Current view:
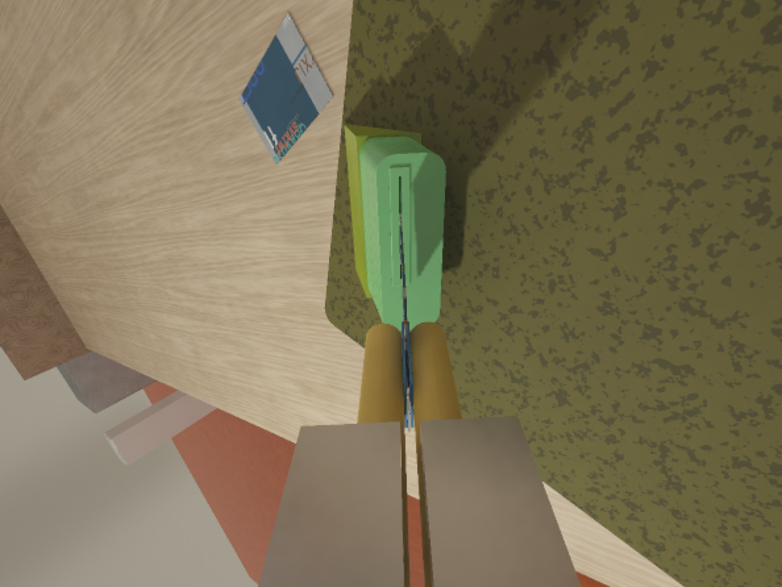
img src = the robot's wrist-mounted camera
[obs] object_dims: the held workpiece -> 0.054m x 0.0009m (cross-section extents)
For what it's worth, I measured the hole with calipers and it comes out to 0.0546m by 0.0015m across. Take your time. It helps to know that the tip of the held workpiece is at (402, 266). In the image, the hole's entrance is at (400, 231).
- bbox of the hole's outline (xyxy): [398, 178, 402, 277]
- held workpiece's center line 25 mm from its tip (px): (403, 288)
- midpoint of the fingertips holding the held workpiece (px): (405, 341)
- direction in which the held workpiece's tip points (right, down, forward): [-0.05, -0.48, 0.87]
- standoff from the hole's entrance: 8.9 mm
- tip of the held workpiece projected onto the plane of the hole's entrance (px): (397, 259)
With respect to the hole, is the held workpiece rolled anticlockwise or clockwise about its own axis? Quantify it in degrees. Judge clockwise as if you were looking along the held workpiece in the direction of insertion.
anticlockwise, 1°
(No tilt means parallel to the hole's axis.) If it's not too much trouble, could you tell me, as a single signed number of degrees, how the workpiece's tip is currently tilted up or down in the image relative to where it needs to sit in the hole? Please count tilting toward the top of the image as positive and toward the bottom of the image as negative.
-3°
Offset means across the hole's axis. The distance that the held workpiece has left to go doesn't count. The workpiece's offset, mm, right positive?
-2.0 mm
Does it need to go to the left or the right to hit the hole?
right
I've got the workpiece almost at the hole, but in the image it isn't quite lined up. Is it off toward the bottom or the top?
bottom
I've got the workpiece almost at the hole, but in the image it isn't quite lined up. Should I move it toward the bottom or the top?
top
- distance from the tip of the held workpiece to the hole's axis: 15.4 mm
